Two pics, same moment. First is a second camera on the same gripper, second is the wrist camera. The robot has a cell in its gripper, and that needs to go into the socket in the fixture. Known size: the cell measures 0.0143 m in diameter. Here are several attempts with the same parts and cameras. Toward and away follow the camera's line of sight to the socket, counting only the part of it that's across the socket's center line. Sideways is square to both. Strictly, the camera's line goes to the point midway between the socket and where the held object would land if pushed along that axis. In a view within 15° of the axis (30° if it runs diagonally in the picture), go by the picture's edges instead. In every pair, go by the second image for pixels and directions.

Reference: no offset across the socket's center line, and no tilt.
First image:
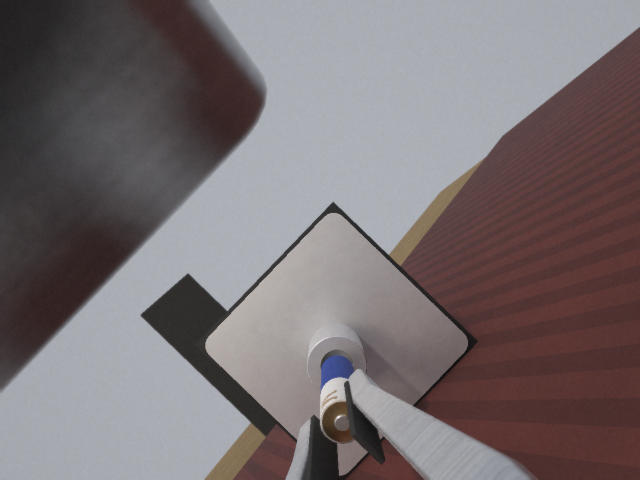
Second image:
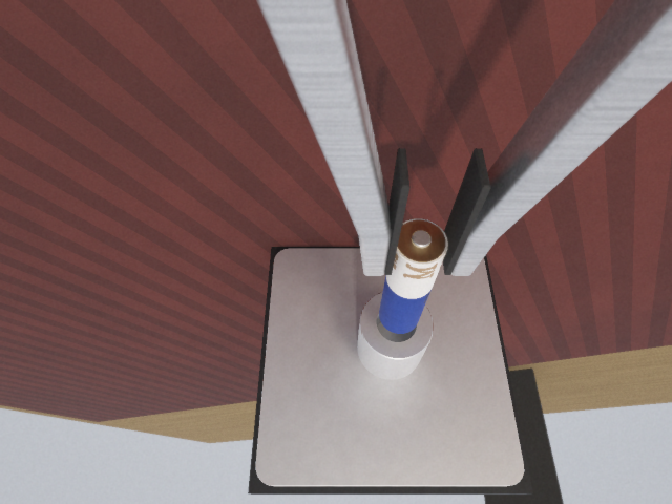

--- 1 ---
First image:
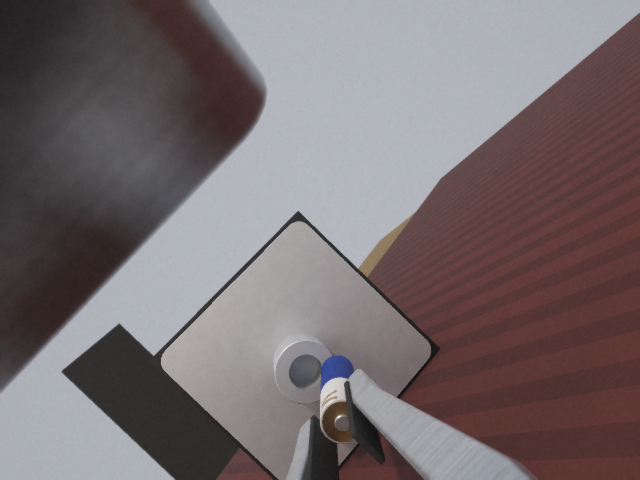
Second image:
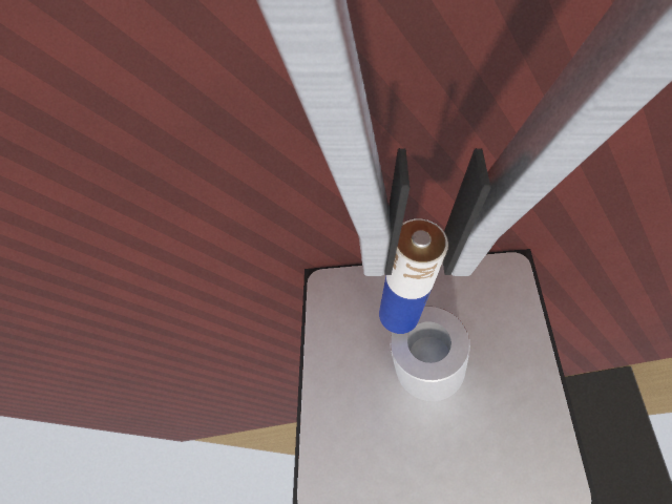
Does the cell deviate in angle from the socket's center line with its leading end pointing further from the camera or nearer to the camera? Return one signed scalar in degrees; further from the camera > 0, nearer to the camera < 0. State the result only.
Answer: 1
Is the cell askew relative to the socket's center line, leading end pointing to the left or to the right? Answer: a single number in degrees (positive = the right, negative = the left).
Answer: -10
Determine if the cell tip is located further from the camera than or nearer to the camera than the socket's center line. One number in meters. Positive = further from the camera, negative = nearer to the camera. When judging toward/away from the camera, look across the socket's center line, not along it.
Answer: 0.010

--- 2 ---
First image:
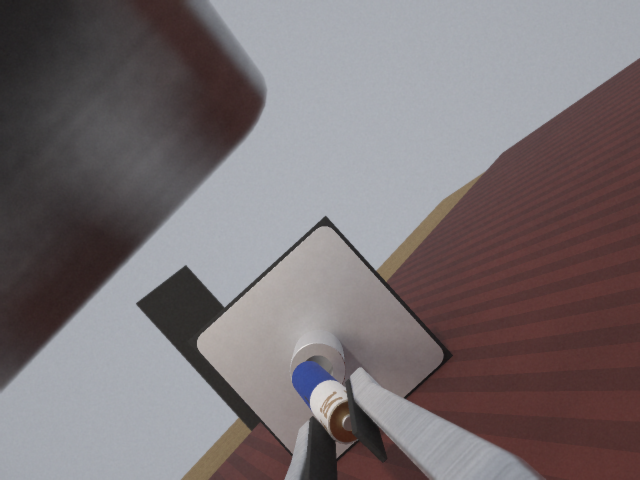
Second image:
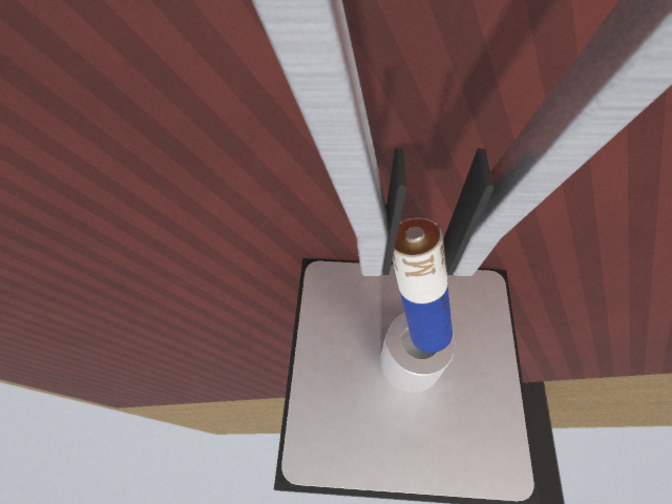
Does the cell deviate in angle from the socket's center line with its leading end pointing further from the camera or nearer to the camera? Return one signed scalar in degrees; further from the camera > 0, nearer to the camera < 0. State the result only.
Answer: -3
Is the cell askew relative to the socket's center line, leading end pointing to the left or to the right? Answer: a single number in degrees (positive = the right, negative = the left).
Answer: 17
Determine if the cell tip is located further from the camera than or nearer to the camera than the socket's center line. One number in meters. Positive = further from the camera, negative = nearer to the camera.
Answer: -0.005

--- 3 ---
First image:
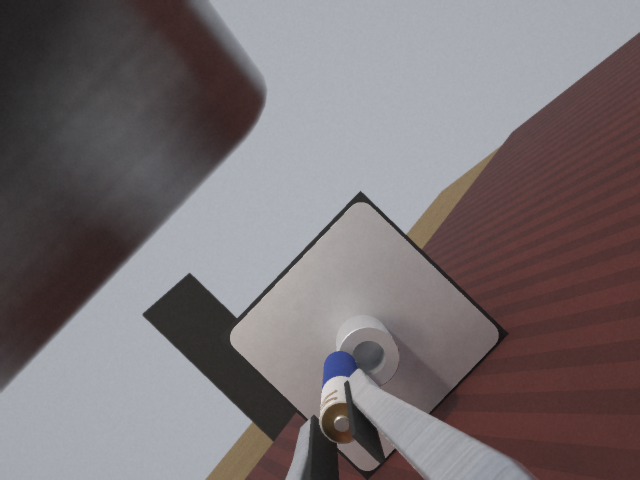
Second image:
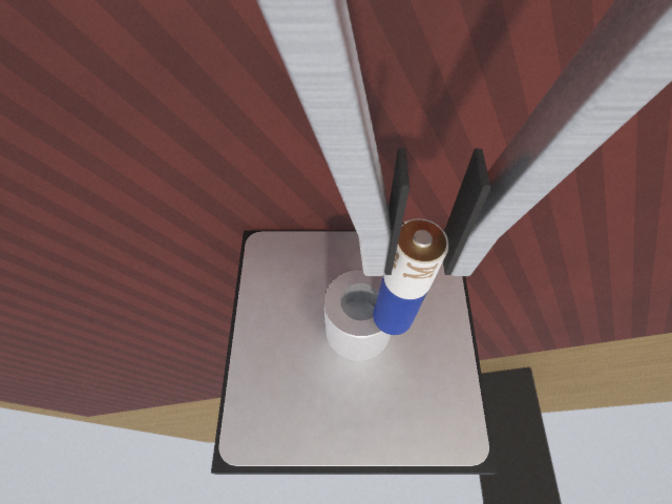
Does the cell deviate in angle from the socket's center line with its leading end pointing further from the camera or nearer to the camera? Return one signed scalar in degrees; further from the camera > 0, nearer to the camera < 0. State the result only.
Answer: -1
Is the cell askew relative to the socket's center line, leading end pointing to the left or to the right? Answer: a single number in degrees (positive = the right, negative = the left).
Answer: -3
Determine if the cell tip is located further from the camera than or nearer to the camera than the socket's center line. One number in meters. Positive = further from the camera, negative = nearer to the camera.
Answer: -0.005
